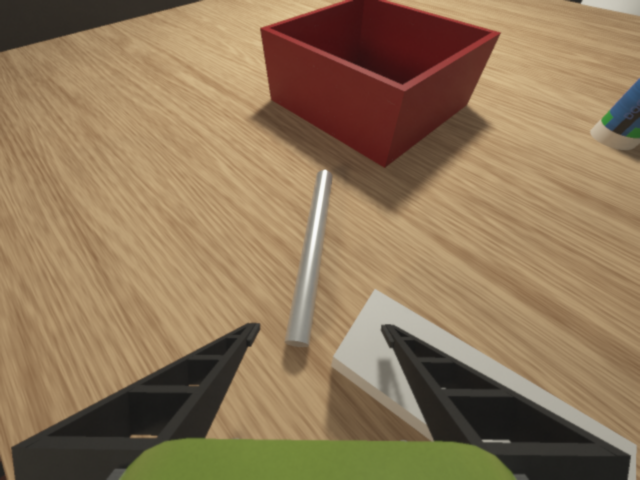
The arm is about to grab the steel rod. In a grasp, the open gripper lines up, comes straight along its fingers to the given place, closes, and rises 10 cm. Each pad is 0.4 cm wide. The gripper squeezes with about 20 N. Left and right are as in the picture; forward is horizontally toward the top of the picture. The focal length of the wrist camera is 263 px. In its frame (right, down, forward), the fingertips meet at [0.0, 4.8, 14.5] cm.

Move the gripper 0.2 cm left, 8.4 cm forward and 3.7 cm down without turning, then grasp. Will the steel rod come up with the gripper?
Yes.

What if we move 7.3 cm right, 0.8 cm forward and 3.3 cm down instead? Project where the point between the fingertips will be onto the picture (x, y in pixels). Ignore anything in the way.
[429, 328]

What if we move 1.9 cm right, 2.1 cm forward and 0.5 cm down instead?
[351, 294]

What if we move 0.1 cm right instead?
[322, 326]

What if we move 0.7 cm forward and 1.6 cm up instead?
[320, 304]

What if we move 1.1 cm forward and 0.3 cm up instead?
[320, 305]

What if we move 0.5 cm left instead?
[310, 326]

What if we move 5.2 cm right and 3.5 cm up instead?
[437, 304]

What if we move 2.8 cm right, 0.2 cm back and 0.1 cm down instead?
[370, 331]
